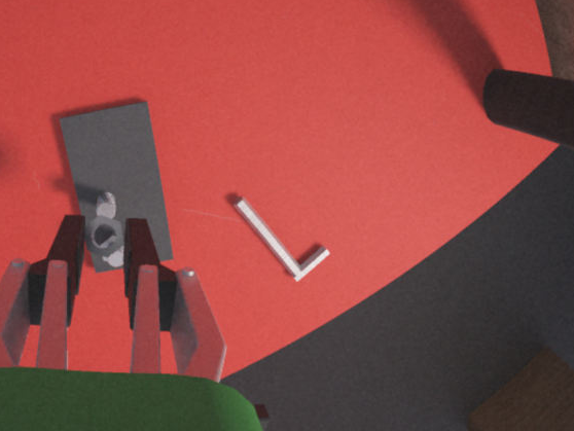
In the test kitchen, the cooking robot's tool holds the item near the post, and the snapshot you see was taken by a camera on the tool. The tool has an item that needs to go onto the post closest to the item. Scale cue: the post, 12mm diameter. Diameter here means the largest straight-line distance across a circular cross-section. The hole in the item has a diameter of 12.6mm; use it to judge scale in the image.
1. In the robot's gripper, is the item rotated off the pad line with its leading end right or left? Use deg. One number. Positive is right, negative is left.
6
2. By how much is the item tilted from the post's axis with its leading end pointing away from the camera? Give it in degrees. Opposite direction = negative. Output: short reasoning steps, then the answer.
Leading end at (105,236)
10 mm back along its center line: (103,236)
If it were straight, that would be at (105,243)
The difference has a component of 6.8 px toward the camera
At about 1.82 px/mm, that's 6.8 / 1.82 = 3.7 mm
Its rear end leans asin(3.7 / 10) = 22° that way, so its leading end points away from the camera
=> 22
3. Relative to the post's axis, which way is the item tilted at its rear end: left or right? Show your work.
Leading end at (105,236)
10 mm back along its center line: (103,236)
If it were straight, that would be at (105,243)
The difference has a component of 2.2 px left
At about 1.98 px/mm, that's 2.2 / 1.98 = 1.1 mm
Its rear end leans asin(1.1 / 10) = 6° that way, so its leading end points right
=> left
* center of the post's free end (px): (105,212)
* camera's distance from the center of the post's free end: 25.0 cm
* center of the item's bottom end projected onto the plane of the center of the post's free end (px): (106,212)
